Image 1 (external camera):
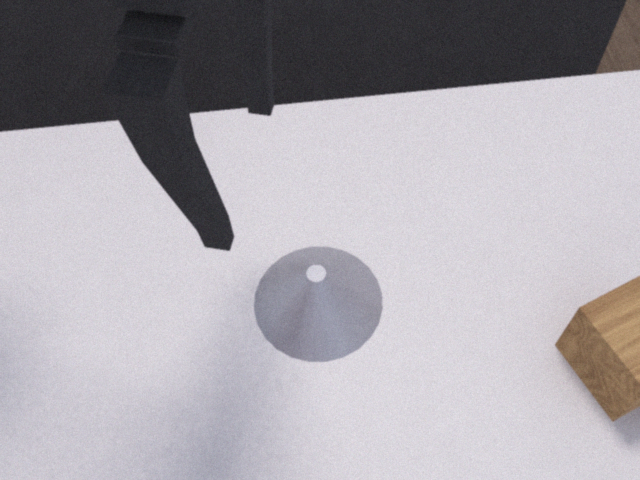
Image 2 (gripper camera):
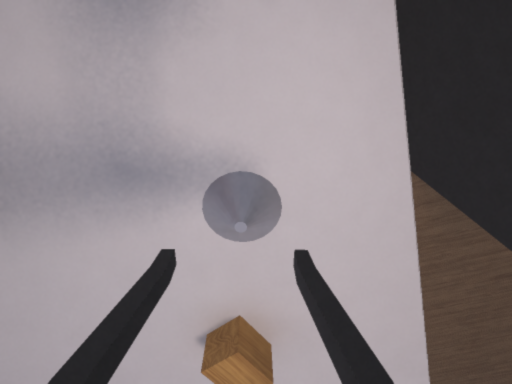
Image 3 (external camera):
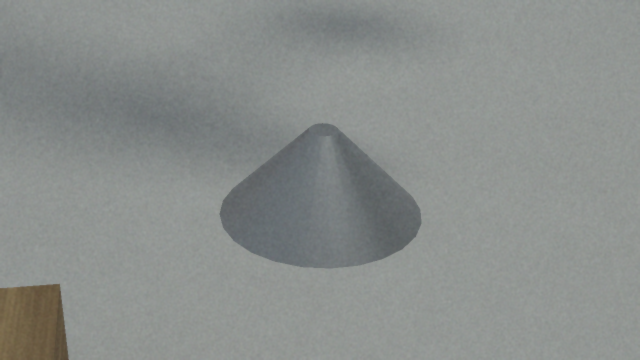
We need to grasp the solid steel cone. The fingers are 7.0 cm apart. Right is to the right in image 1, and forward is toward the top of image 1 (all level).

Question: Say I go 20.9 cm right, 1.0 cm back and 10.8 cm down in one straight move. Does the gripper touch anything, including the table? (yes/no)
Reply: yes
